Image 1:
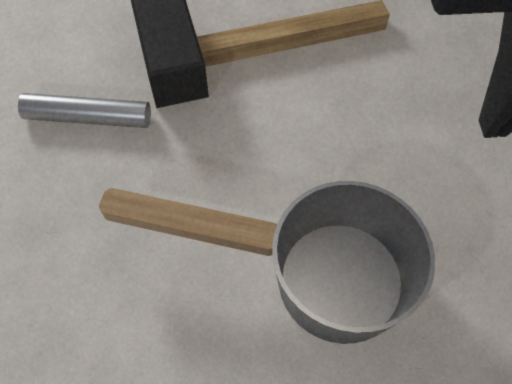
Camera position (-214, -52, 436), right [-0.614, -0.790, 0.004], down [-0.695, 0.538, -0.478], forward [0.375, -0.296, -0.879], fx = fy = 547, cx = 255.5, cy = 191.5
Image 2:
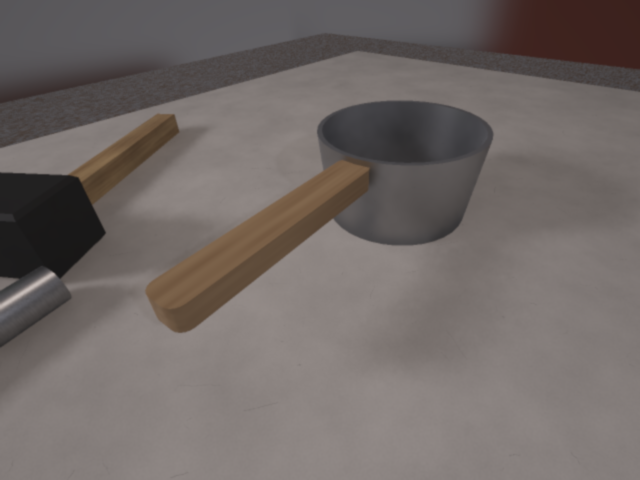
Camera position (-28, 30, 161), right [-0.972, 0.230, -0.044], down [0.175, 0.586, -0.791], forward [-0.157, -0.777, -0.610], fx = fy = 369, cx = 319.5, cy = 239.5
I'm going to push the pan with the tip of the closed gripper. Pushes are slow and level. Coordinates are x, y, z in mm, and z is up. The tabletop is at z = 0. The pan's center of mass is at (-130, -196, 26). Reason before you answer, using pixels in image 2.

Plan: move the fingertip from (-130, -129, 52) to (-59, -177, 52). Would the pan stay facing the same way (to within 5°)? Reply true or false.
Center of mass: (390, 181)
Path: (439, 196) to (299, 175)
Looking along the push, its line passes 56 mm left of the center of mass.
Pushing on the left turns it clockwise.
Answer: false
